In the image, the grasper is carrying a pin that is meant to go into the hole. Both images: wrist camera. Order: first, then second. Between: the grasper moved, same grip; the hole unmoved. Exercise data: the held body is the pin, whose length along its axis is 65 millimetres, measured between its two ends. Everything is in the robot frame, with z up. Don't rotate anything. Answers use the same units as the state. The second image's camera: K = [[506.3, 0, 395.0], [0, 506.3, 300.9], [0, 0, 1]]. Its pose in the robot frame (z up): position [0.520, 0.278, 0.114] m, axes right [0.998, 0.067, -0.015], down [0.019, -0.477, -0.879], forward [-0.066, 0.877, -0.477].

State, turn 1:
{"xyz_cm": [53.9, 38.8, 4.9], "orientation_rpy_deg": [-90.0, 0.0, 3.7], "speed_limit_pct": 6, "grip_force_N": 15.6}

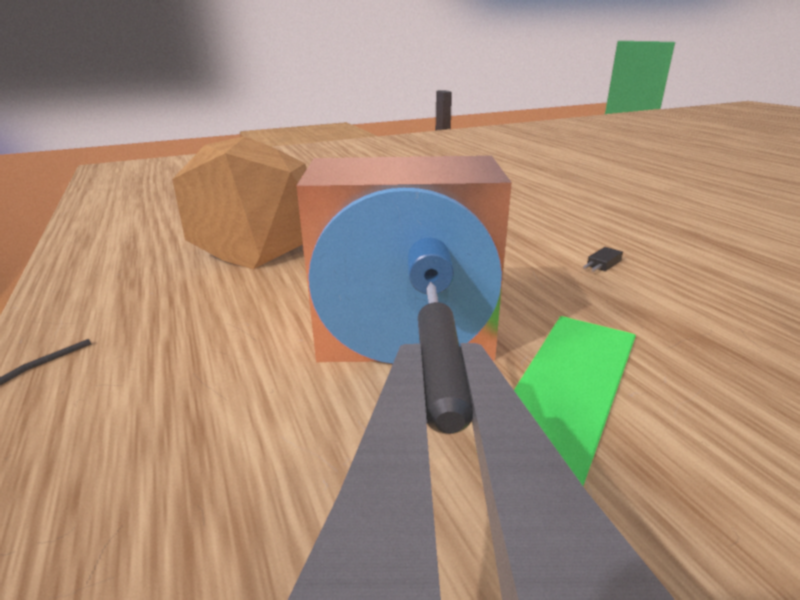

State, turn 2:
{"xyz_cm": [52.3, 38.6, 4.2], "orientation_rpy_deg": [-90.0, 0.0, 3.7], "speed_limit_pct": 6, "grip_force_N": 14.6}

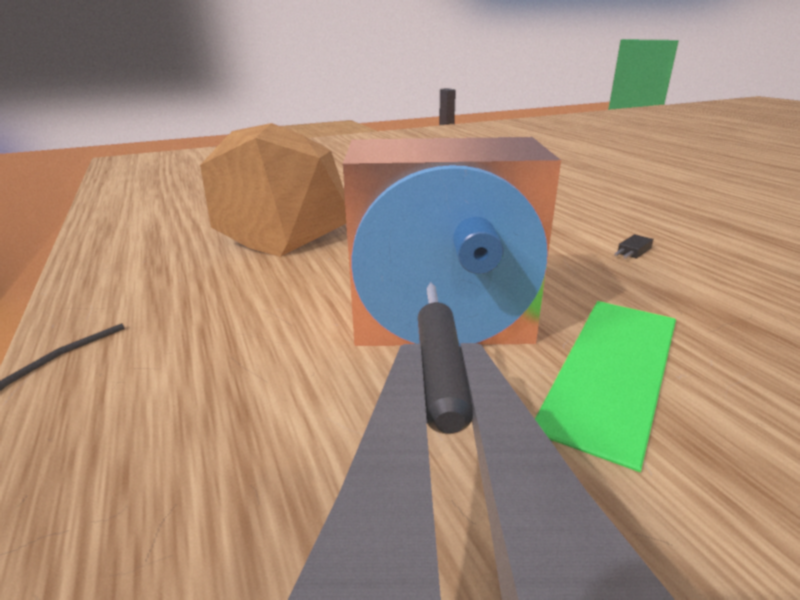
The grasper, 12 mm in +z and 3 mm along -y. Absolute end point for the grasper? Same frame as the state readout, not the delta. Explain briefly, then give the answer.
Now at [52.3, 38.6, 4.2]
Move by [0.0, -0.3, 1.2]
x: 52.3 + 0.0 = 52.3
y: 38.6 - 0.3 = 38.3
z: 4.2 + 1.2 = 5.4
Final answer: [52.3, 38.3, 5.4]
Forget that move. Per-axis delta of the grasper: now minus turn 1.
[-1.6, -0.2, -0.7]
